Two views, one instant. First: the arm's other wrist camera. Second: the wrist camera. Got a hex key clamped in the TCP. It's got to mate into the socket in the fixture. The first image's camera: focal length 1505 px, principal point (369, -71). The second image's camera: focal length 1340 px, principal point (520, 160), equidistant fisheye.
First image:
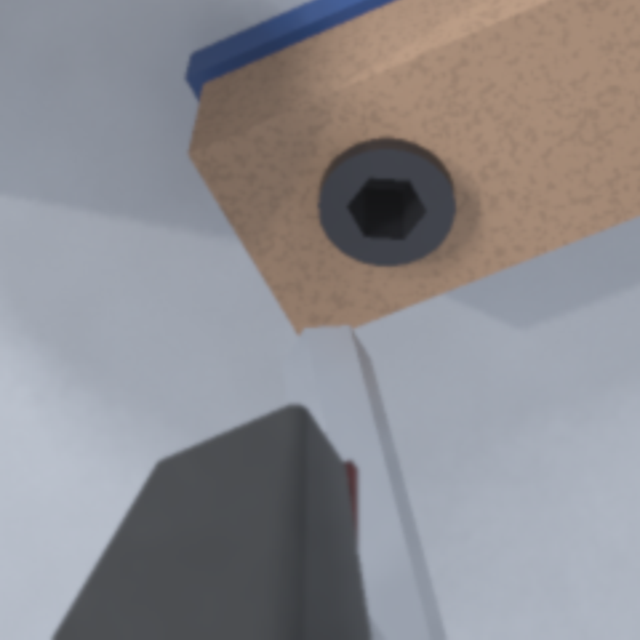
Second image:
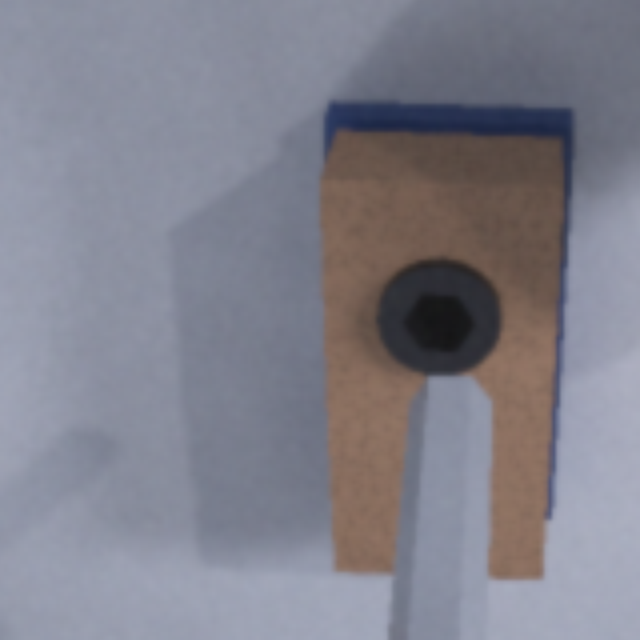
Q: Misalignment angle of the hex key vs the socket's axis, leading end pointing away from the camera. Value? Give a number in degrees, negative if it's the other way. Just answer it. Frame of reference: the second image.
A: -10
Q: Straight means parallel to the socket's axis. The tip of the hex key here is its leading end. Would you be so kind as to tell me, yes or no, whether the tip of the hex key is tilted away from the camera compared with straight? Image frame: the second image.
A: No
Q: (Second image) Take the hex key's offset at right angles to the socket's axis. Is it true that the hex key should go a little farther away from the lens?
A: Yes
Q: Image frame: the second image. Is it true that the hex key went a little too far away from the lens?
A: No
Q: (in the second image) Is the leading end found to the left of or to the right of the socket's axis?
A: Right
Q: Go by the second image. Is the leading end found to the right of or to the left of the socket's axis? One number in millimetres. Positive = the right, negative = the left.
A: 2.2
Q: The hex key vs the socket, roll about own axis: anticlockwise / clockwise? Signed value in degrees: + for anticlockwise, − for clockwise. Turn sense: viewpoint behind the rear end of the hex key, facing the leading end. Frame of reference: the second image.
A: 2
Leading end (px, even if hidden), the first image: (325, 357)
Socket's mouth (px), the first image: (386, 209)
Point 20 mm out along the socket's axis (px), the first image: (387, 321)
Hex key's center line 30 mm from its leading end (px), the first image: (375, 580)
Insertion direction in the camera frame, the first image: [0.01, -0.38, 0.92]
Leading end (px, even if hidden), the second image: (451, 398)
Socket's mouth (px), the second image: (439, 323)
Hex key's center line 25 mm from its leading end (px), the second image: (440, 584)
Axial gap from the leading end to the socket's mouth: 25.7 mm
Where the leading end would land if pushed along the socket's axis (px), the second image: (461, 285)
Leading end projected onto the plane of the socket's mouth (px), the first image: (333, 208)
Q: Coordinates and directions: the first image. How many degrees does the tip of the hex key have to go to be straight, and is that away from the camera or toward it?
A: 5°, toward the camera
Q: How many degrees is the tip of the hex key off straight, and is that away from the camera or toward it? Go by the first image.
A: 5°, away from the camera
